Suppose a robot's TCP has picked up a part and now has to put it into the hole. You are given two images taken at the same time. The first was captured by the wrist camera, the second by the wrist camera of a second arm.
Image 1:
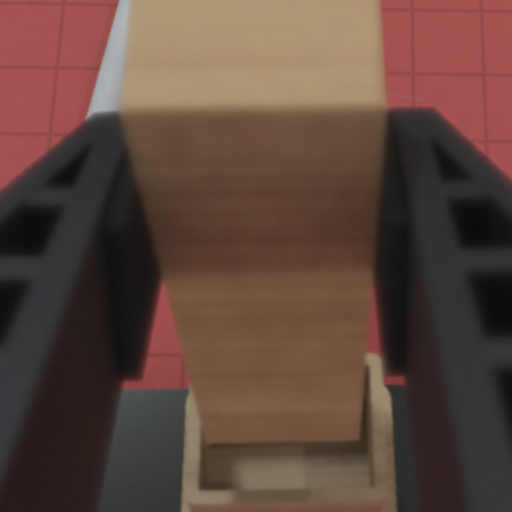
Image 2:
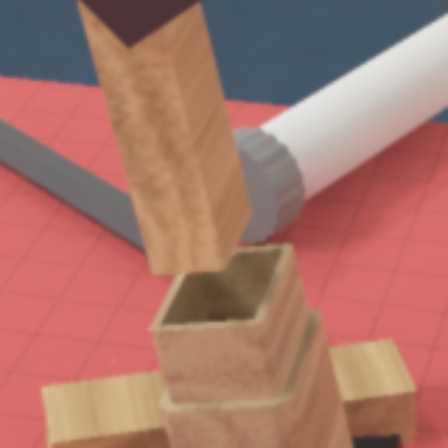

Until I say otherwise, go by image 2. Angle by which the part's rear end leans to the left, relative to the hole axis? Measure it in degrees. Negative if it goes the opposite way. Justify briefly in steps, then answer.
Leading end at (204, 244)
30 mm back along its center line: (163, 88)
If it were straight, that would be at (163, 88)
The difference has a component of 0.0 px to the left
At about 6.05 px/mm, that's 0.0 / 6.05 = 0.0 mm
Its rear end leans asin(0.0 / 30) = 0° that way
=> 0
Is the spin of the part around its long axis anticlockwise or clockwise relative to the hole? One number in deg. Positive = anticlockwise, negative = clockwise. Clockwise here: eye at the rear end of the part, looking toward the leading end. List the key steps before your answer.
Across its leading end, its midline runs from (168, 247) to (239, 241)
Matched to the hole, that would run from (168, 247) to (239, 241)
So it's rolled about 0°
=> 0
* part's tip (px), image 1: (282, 392)
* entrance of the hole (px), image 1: (286, 425)
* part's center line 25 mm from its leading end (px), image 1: (276, 310)
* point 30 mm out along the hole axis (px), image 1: (280, 335)
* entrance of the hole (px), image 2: (223, 286)
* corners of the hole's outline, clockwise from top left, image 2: (194, 255), (283, 248), (253, 319), (160, 325)
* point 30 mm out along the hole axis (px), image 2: (183, 133)
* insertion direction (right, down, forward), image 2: [0.21, 0.91, 0.36]
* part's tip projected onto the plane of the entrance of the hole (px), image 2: (215, 287)
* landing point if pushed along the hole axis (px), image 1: (284, 415)
